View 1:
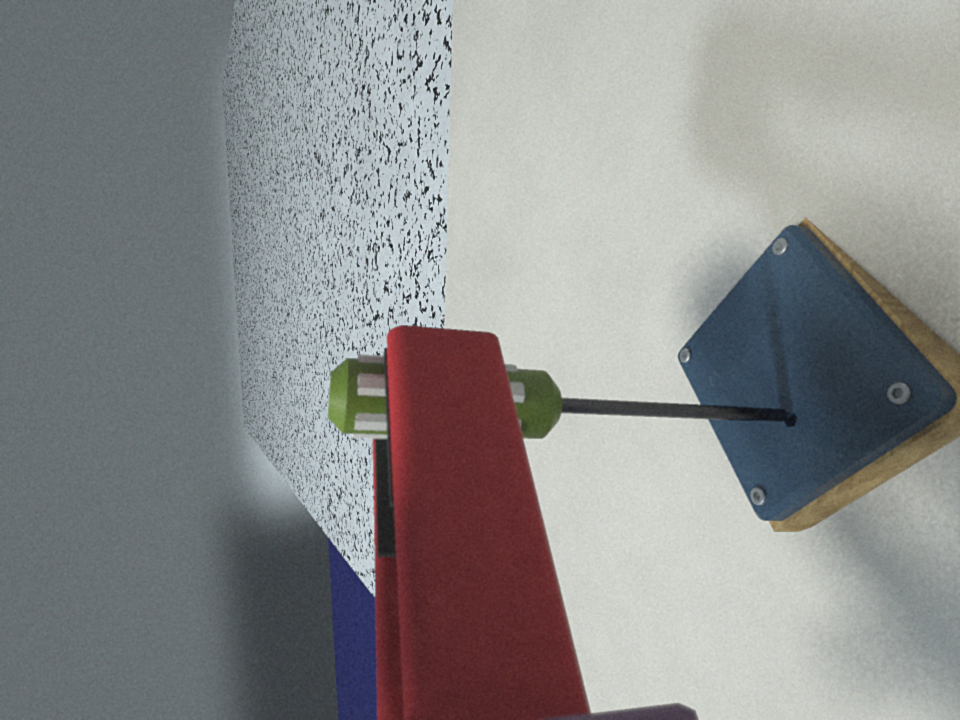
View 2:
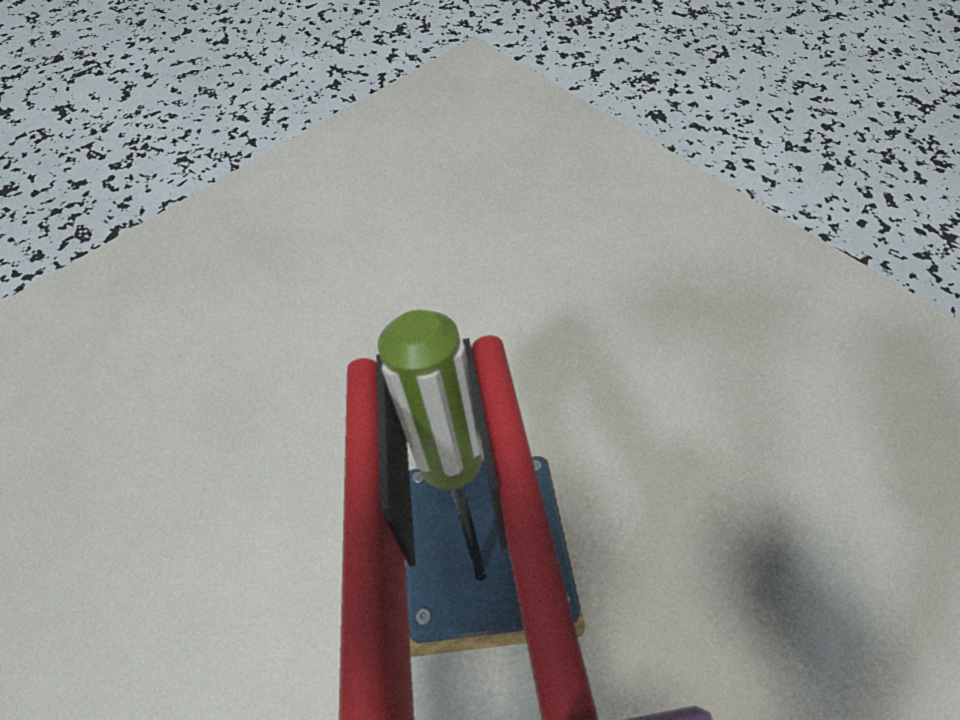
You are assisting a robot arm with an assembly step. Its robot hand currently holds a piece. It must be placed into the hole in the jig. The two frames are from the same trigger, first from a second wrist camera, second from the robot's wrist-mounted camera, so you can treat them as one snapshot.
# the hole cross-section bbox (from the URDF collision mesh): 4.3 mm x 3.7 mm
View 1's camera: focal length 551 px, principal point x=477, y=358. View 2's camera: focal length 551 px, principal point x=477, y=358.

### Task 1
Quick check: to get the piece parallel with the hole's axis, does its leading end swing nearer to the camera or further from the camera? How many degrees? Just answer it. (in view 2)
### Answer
0°
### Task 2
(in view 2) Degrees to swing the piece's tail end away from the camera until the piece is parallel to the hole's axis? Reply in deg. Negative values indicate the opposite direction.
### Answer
0
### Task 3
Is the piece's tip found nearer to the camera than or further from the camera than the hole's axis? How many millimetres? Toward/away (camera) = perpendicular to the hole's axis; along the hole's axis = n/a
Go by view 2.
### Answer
further, 1.2 mm
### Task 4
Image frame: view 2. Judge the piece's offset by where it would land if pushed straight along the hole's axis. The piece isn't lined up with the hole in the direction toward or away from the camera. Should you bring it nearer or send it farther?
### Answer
Nearer
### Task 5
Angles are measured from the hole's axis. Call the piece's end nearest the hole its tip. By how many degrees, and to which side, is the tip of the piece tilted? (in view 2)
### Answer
4° to the right
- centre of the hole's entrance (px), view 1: x=790, y=419
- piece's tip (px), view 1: x=782, y=415
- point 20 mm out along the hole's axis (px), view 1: x=727, y=412
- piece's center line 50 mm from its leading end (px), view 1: x=603, y=407
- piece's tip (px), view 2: x=479, y=569
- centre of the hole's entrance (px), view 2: x=480, y=575
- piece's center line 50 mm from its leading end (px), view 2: x=459, y=493
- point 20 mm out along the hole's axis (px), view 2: x=478, y=548
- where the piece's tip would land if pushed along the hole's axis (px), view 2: x=479, y=571
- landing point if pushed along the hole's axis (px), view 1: x=787, y=415
